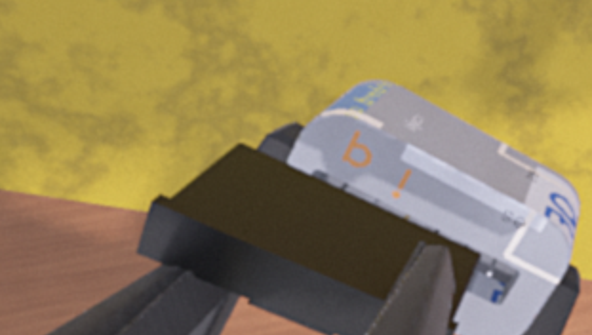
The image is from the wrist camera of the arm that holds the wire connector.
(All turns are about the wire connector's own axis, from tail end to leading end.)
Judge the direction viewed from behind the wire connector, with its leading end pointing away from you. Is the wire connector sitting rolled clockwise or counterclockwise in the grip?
clockwise

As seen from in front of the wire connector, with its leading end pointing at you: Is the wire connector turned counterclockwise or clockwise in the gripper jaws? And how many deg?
31 degrees counterclockwise

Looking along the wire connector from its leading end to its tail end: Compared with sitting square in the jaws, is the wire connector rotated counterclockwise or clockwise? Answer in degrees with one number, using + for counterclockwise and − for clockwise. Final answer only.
31

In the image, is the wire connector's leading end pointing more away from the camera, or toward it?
away

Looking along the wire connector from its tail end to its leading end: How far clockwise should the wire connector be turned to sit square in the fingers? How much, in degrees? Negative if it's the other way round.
-31
